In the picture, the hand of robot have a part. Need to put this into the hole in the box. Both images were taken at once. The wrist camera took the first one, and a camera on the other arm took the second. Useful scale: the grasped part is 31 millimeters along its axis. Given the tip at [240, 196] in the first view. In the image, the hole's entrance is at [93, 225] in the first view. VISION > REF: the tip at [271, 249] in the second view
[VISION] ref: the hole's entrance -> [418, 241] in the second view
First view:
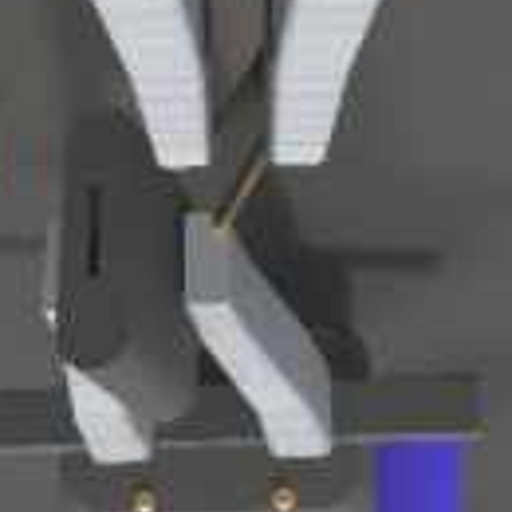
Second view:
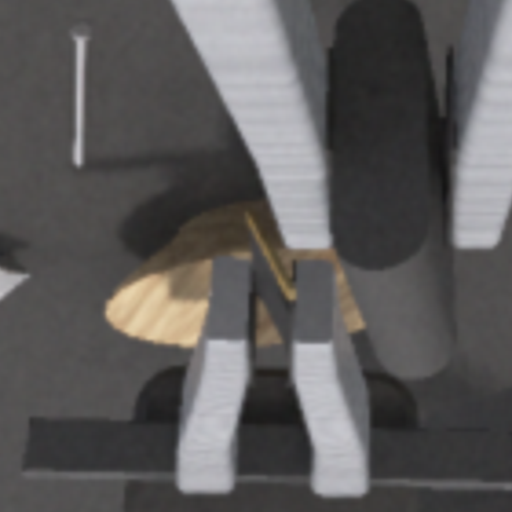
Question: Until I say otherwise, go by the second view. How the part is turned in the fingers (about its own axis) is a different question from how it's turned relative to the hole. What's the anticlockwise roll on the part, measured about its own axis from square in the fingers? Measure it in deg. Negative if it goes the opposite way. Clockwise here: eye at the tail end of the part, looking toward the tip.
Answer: -28
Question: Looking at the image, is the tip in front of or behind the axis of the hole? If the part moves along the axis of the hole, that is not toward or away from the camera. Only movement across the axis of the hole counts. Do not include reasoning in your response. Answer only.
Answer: Behind
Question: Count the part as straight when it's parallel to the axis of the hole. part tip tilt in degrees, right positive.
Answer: 11
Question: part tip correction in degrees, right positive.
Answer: -11
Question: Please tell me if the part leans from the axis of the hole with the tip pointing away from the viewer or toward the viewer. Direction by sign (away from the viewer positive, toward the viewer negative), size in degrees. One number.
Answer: -8
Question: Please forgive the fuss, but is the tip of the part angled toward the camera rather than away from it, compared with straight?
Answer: Yes
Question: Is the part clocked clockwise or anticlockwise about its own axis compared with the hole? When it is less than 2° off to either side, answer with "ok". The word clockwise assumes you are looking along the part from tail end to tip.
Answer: Clockwise
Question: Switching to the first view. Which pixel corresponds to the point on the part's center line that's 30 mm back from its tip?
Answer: [238, 95]
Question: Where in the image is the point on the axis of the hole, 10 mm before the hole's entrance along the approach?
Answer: [70, 201]
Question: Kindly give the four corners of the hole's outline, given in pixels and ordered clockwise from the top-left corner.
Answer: [89, 176], [101, 175], [97, 275], [84, 276]
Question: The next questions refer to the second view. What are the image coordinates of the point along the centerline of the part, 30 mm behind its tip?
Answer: [272, 315]
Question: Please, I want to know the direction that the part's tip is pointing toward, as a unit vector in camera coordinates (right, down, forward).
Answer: [0.09, -0.45, -0.89]
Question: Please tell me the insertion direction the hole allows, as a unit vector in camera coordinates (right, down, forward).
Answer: [-0.15, -0.50, -0.85]
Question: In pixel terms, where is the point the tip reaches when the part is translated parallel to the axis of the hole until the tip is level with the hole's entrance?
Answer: [268, 244]
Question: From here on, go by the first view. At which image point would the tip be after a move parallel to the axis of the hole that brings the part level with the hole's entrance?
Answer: [243, 200]
